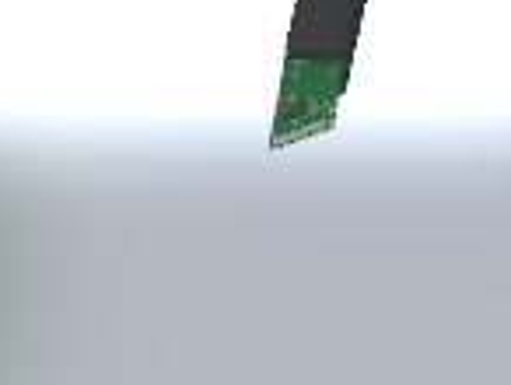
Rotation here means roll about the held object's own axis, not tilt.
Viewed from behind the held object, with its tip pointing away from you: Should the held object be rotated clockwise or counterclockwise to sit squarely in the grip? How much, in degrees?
Counterclockwise, 25.1 deg

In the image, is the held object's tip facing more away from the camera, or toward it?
Toward

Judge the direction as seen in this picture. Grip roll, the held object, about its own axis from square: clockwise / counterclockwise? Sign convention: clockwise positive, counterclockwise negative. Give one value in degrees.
-25.1

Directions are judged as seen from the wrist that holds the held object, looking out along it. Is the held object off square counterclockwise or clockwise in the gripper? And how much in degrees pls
Clockwise, 25.1 deg

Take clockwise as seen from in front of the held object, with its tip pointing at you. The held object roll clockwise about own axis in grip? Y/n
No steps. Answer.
No
